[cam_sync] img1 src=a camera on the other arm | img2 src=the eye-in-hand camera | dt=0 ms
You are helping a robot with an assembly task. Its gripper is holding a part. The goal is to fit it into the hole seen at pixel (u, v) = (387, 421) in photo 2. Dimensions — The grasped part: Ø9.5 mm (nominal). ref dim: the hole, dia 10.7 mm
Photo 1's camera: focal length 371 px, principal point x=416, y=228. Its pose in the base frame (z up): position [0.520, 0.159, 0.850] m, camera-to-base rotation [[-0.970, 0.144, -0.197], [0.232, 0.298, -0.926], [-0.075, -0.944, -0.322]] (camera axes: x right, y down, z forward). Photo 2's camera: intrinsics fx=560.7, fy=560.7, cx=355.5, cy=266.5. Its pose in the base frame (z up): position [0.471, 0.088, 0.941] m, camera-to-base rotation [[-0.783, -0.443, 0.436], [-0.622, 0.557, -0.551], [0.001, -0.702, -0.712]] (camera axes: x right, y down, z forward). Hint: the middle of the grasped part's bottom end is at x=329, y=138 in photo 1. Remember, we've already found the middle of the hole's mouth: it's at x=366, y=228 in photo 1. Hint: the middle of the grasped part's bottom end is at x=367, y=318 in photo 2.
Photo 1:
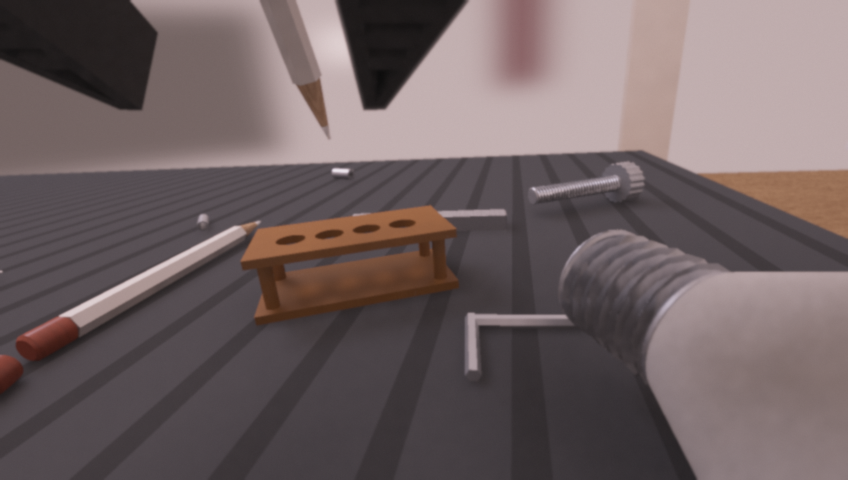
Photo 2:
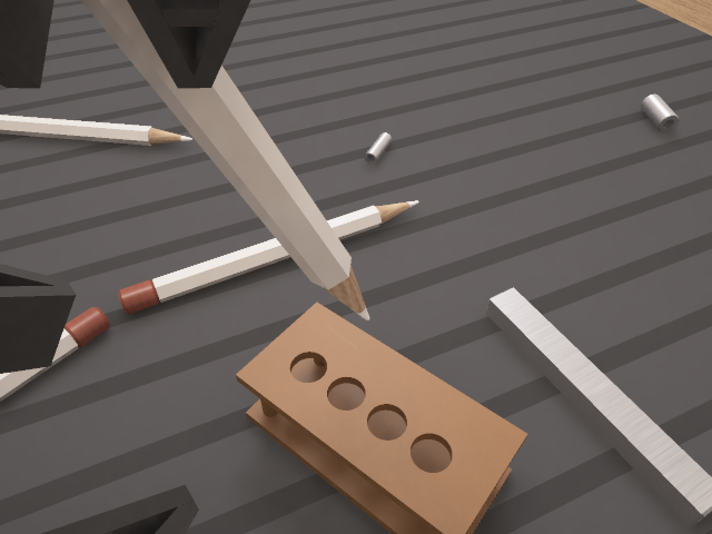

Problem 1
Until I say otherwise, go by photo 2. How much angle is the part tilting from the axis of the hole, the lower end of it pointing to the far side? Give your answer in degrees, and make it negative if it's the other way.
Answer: 11

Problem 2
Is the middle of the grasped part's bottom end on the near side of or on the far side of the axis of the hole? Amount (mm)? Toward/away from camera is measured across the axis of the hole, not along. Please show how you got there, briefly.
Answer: Photo 2: lower end at x=367, y=318, hole at x=387, y=421
Photo 1: lower end at x=329, y=138, hole at x=366, y=228
Let g be the gap along the axis, d the offset away from photo 2's camera, and s the offset to the right in photo 2
s ≈ -6.1 mm
In photo 2 it looks 22.4 mm out along the axis: 0.49 g + 0.87 d + 0.03 s = 22.4
In photo 1 it looks 32.9 mm out along the axis: 0.95 g + 0.24 d + 0.19 s = 32.9
Solving: g = 34.2 mm, d = 6.7 mm
Final answer: Far side, 6.7 mm

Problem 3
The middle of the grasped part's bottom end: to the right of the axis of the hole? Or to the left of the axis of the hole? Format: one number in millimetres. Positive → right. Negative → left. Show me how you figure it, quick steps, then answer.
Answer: Lower end at x=367, y=318, hole at x=387, y=421
Gap along the axis ≈ 34.2 mm
Pushed straight in, it lands at x=365, y=398
Its miss has a component of 22.5 px left
Scale that way ≈ 3.72 px/mm
Offset = 22.5 / 3.72 = 6.0 mm
Final answer: -6.0

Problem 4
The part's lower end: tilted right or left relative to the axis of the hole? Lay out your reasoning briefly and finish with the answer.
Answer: Lower end at x=367, y=318
50 mm back along its center line: x=260, y=173
If it were straight, that would be at x=372, y=128
The difference has a component of 107.6 px left
At about 6.02 px/mm, that's 107.6 / 6.02 = 17.9 mm
Its upper end leans asin(17.9 / 50) = 21° that way, so its lower end points right
Final answer: Right
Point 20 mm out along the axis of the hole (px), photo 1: x=360, y=176
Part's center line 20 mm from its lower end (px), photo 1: x=308, y=82
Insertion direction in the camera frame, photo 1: [0.07, 0.94, 0.32]
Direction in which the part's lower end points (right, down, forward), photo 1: [0.18, 0.74, 0.65]
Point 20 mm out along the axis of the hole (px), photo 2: x=390, y=379
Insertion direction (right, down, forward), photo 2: [0.00, 0.70, 0.71]
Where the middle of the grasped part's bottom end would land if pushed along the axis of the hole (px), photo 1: x=342, y=230
